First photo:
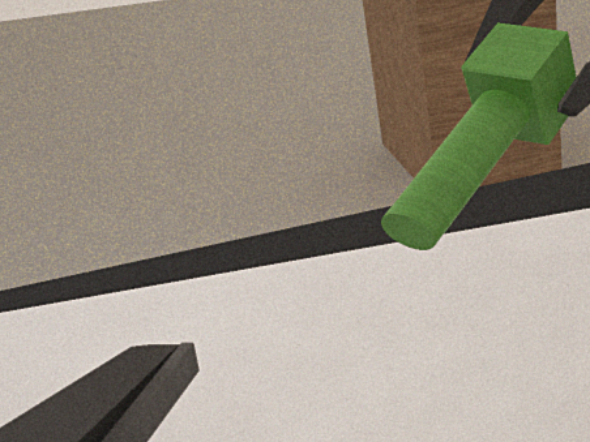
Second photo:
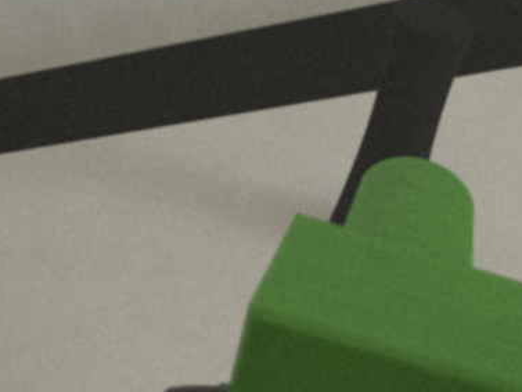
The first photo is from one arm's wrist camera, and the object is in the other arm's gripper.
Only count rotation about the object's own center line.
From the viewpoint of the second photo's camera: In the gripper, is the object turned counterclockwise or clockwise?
clockwise
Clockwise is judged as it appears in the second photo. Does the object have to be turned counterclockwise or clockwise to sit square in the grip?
counterclockwise
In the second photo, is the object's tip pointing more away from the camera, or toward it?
away
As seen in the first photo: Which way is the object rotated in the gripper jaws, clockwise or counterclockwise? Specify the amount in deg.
counterclockwise, 17 deg
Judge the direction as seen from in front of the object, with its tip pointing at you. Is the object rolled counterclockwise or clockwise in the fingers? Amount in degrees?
counterclockwise, 17 deg
